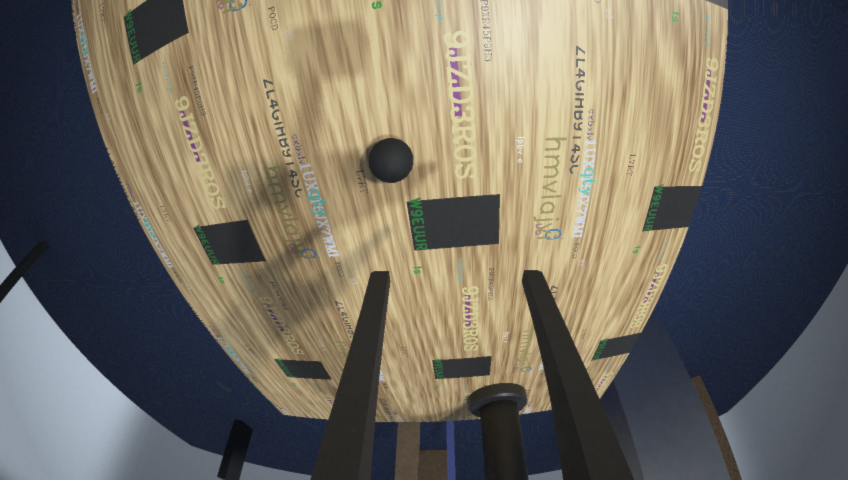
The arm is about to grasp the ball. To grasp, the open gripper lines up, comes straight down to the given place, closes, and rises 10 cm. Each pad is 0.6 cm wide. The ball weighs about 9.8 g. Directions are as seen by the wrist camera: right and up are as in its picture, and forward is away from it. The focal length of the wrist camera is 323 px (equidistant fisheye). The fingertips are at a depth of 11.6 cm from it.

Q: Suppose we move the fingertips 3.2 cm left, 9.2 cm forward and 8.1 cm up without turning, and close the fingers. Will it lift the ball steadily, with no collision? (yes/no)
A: no

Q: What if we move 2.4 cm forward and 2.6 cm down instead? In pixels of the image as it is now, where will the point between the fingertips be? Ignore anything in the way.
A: [451, 327]

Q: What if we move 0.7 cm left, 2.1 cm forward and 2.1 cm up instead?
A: [436, 221]

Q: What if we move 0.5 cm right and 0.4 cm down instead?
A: [472, 286]

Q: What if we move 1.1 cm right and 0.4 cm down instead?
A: [486, 287]

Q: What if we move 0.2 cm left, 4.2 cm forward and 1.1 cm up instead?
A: [444, 243]

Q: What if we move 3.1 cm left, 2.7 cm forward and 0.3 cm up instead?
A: [381, 263]

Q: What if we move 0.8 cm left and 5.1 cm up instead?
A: [434, 136]

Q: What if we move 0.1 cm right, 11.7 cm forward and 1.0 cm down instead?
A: [442, 271]
